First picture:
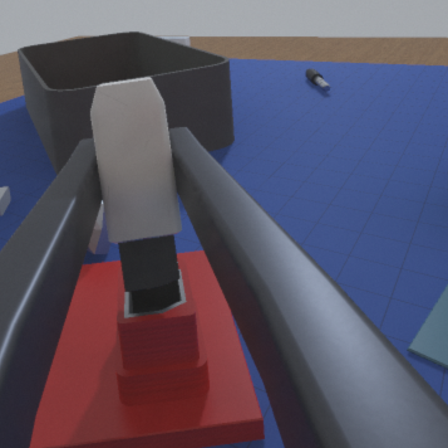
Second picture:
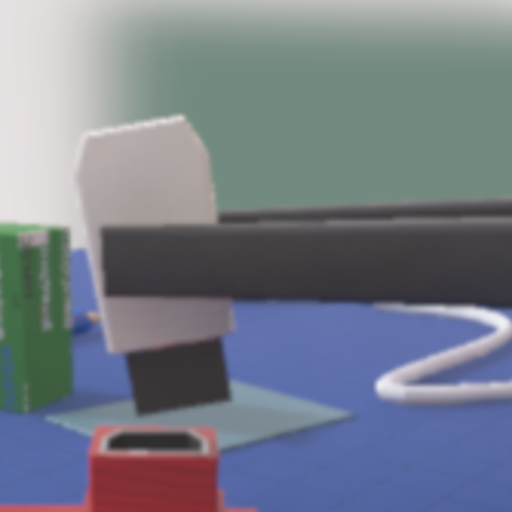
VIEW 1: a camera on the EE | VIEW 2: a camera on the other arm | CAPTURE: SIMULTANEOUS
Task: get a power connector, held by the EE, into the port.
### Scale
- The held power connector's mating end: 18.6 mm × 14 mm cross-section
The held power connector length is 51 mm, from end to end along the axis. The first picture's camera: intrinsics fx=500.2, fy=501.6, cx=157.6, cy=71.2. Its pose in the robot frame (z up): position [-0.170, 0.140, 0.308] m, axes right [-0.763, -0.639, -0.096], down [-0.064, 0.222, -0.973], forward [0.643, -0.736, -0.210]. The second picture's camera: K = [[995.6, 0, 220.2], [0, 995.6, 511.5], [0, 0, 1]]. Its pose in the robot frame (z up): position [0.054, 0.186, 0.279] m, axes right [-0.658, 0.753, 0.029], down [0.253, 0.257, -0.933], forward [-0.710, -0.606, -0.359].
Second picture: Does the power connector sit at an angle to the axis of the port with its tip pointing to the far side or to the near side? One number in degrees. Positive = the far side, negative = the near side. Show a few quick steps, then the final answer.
If it were straight, the power connector would be seen about 75° from end-on
It's seen about 74° from end-on
Its tail end leans 75 - 74 = 1° to the near side, so its tip points to the far side
Final answer: 1
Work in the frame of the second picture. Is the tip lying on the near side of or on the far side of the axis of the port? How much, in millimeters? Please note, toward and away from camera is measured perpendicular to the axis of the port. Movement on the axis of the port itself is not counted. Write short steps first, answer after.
The second picture: tip at [184, 398], port at [154, 441]
The first picture: tip at [152, 272], port at [154, 288]
Let g be the gap along the axis, d the offset away from the second picture's camera, and s the offset to the right in the second picture
s ≈ 5.8 mm
In the second picture it looks 8.4 mm out along the axis: 0.96 g + 0.29 d = 8.4
In the first picture it looks 0.0 mm across the axis (right is positive): 1.0 d - 0.01 s = 0.0
Solving: g = 8.7 mm, d = 0.1 mm
Final answer: 0.1 mm to the far side
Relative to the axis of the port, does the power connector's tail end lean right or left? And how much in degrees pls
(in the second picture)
11° left
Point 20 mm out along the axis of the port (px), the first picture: [146, 223]
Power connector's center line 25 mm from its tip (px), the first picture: [138, 179]
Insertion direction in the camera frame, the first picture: [0.10, 0.97, 0.21]
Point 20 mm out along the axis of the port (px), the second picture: [155, 342]
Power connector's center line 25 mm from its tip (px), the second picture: [161, 272]
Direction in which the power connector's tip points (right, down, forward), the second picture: [0.16, 0.90, 0.39]
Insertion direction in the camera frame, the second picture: [-0.03, 0.93, 0.36]
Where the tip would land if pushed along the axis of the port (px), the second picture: [183, 441]
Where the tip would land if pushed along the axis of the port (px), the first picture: [155, 301]
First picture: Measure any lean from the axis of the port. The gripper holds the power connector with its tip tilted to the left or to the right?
The tip is tilted to the right.
